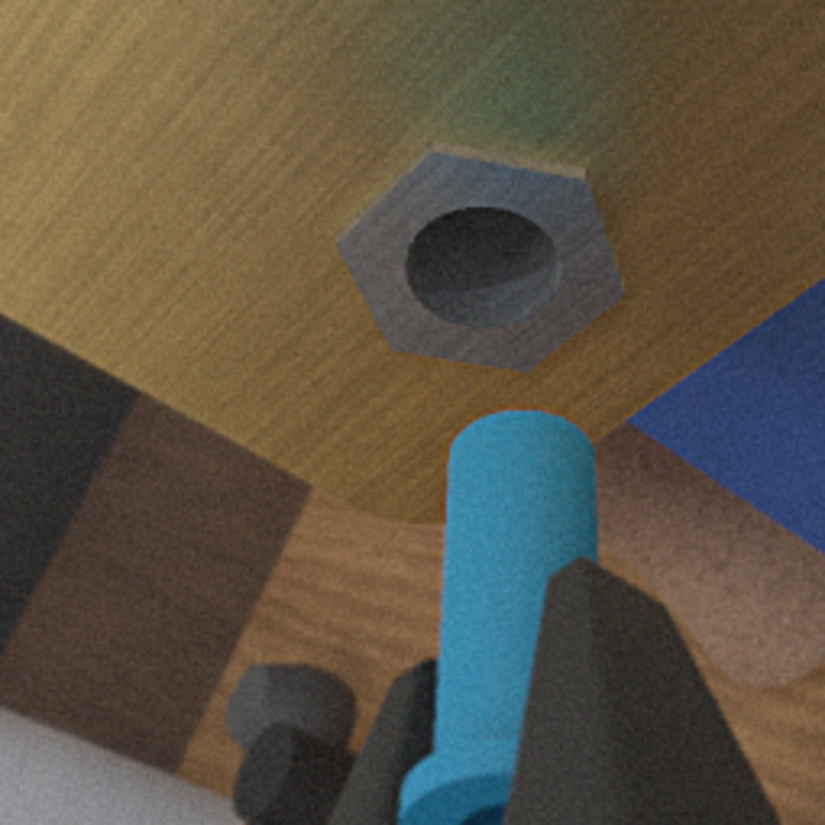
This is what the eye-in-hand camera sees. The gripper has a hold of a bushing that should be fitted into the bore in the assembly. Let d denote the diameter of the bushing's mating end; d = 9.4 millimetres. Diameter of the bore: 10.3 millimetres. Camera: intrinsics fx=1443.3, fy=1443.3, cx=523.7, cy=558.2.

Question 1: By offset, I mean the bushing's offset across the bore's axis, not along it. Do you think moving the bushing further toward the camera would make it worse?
No
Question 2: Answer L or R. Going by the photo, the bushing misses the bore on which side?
R
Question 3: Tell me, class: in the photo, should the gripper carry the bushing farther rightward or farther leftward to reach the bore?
It should carry it farther leftward.
